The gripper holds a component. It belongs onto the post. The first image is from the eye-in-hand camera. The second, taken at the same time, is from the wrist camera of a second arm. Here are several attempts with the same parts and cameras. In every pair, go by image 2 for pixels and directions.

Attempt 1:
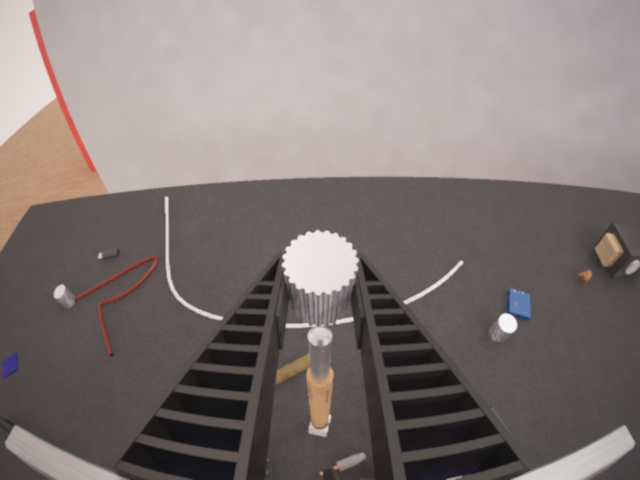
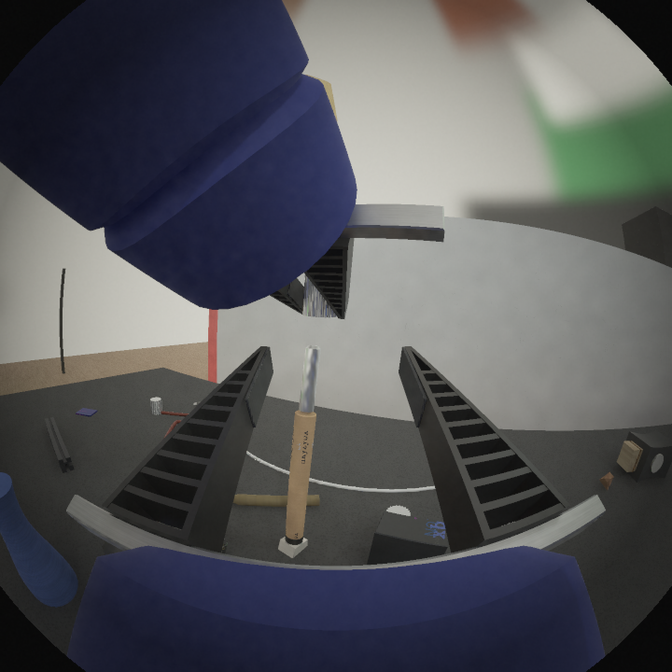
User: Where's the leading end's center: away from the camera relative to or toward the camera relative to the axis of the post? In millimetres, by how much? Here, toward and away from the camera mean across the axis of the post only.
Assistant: 2 mm away
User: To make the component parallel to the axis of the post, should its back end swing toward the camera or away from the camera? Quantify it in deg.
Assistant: 10 deg away
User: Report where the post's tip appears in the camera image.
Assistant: [313, 345]
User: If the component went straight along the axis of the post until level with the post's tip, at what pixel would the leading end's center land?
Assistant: [315, 345]

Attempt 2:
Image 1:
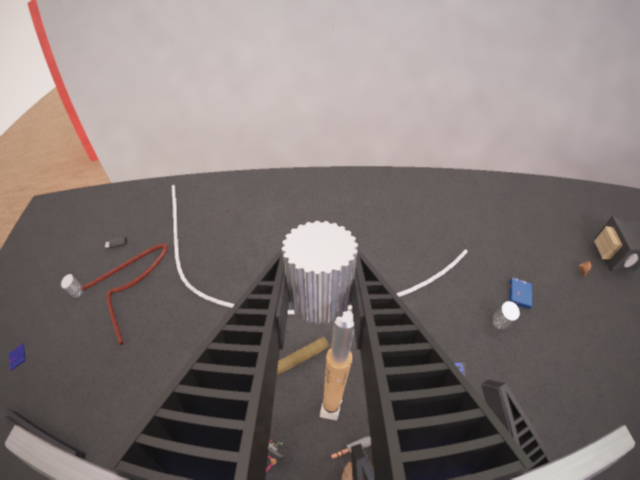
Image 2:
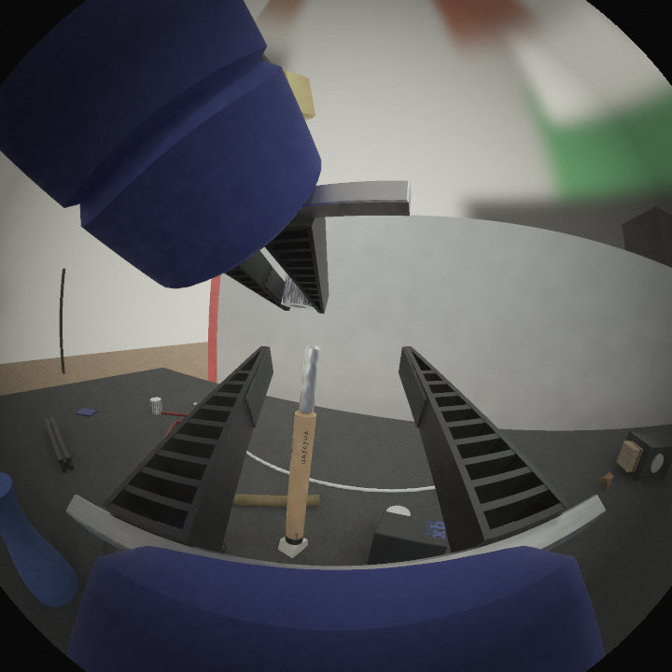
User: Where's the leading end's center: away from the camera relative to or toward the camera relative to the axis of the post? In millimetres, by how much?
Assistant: 1 mm toward
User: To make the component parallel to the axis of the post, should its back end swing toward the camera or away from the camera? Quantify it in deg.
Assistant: 2 deg toward
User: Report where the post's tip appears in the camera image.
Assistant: [313, 345]
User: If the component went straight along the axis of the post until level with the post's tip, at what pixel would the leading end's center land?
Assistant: [293, 343]

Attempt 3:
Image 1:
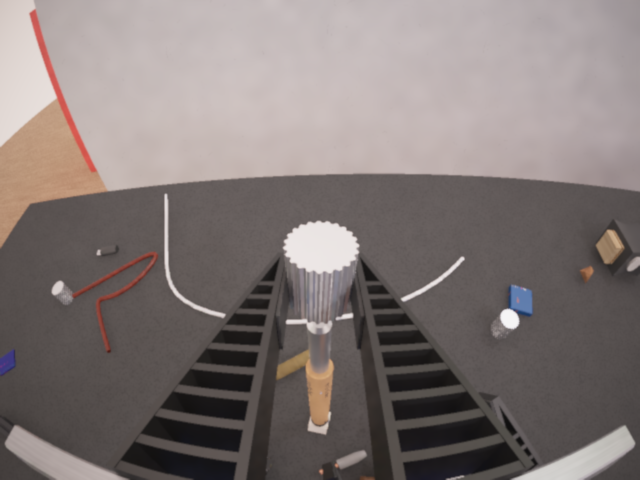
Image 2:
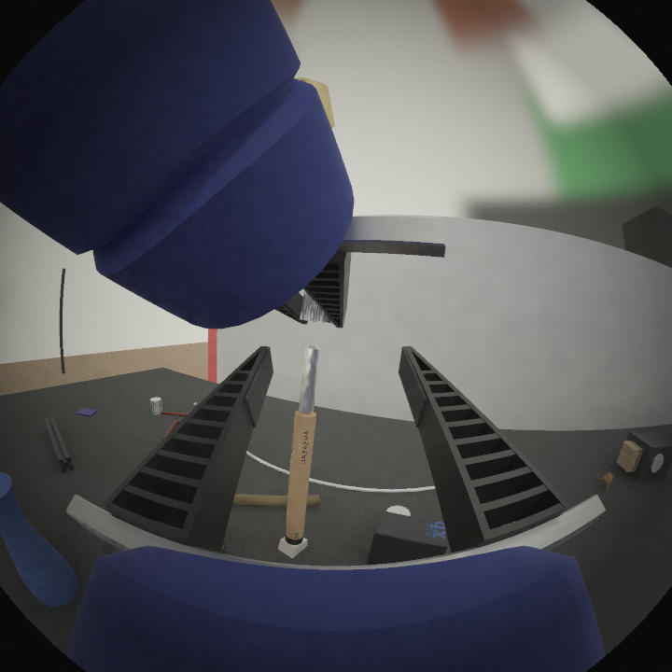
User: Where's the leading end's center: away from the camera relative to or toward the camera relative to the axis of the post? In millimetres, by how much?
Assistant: 0 mm
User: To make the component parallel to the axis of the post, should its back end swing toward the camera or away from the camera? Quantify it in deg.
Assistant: 1 deg away
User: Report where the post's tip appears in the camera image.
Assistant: [313, 345]
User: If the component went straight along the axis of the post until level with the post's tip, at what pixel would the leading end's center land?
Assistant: [313, 345]

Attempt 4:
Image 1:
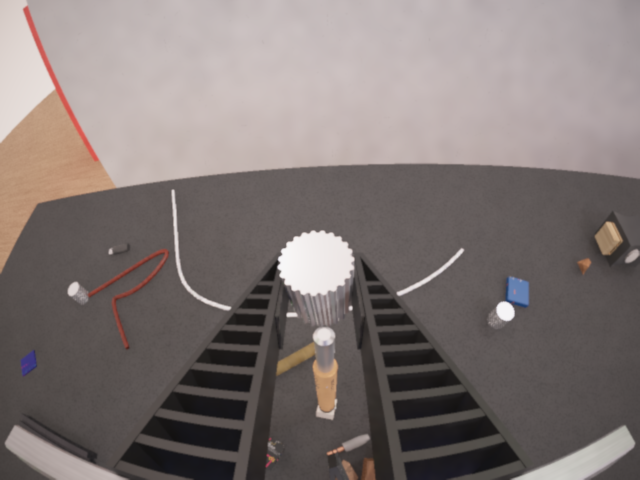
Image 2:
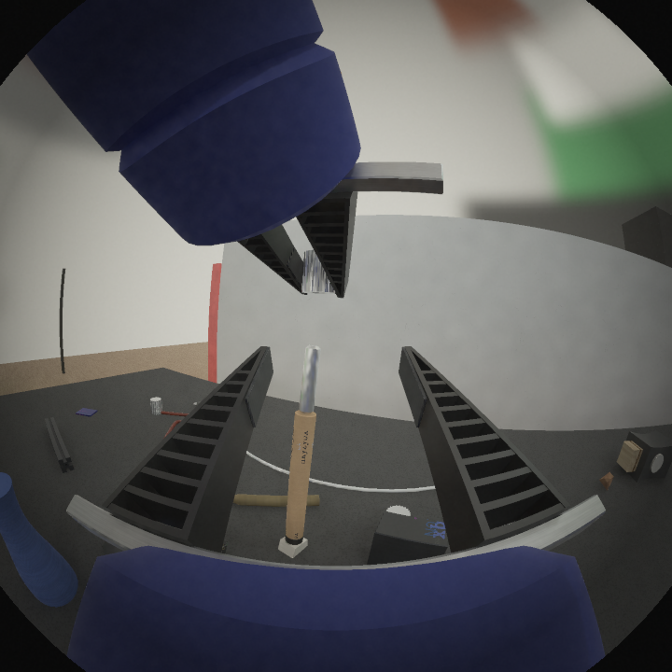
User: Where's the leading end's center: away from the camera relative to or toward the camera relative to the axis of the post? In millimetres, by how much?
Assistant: 1 mm toward
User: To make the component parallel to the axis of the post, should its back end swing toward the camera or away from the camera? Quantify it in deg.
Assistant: 5 deg away
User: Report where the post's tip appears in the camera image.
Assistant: [313, 345]
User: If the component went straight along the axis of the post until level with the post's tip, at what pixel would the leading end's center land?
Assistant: [312, 345]

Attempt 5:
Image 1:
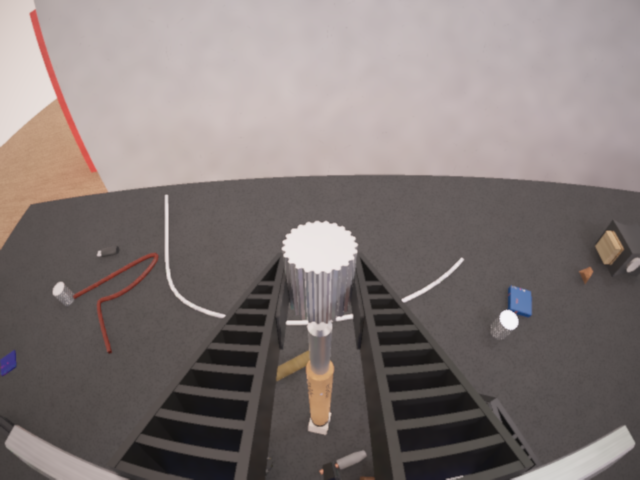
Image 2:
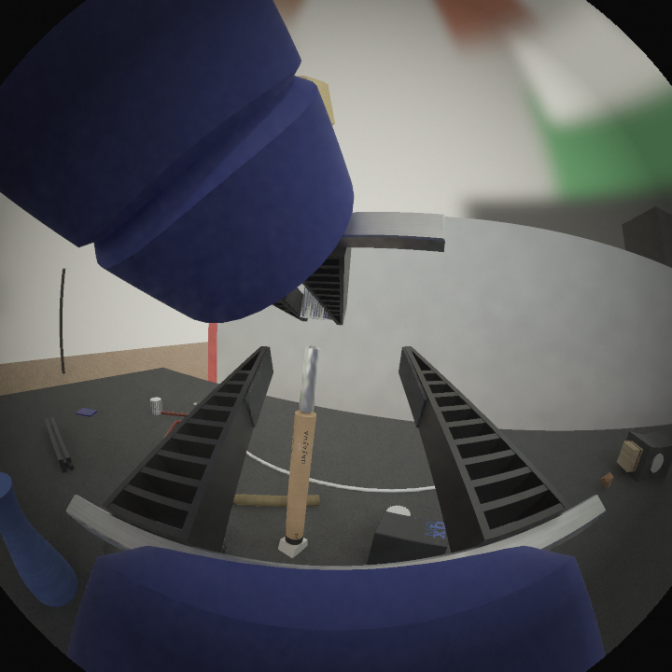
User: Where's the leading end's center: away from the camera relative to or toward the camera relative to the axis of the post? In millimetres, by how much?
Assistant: 0 mm
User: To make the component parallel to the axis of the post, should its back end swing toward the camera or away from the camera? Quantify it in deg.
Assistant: 0 deg
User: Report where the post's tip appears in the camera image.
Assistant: [313, 345]
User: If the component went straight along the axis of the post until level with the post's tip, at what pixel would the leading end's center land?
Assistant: [313, 345]

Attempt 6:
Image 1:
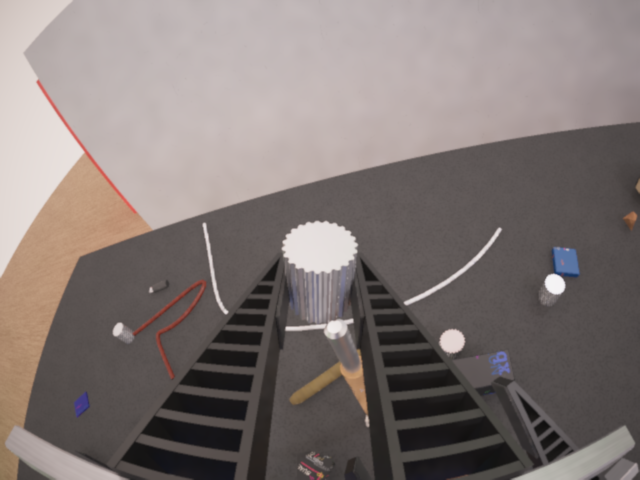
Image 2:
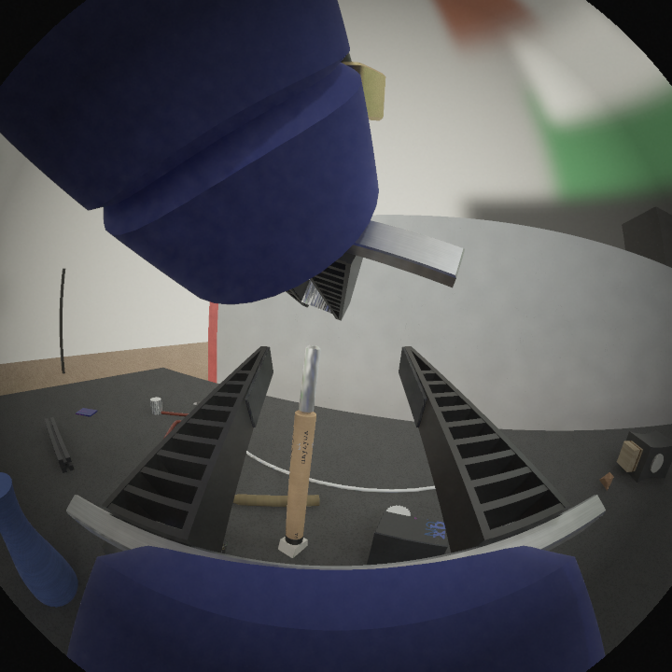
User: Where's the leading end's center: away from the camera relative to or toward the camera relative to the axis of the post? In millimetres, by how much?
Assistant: 2 mm toward
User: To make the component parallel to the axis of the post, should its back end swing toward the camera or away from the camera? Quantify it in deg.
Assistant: 6 deg away
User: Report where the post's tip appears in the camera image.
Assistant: [313, 345]
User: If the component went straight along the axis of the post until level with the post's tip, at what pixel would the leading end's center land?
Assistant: [312, 345]
